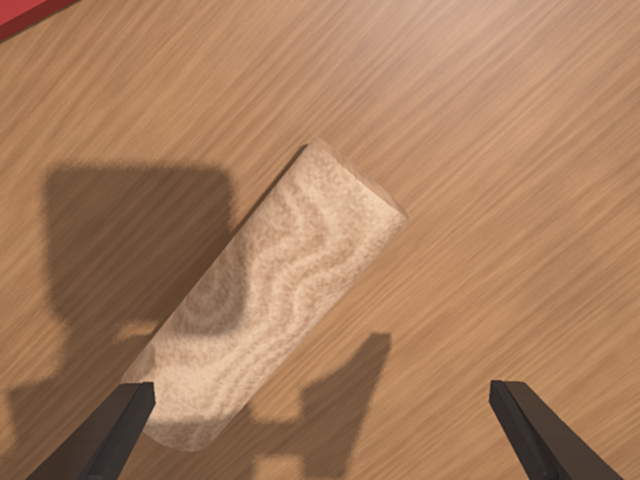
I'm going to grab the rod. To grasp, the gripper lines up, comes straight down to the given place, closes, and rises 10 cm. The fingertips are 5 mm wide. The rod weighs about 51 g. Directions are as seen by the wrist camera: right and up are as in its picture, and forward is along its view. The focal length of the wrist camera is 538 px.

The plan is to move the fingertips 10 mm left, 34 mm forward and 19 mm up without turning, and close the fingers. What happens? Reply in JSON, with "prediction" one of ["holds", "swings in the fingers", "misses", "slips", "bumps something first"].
{"prediction": "slips"}
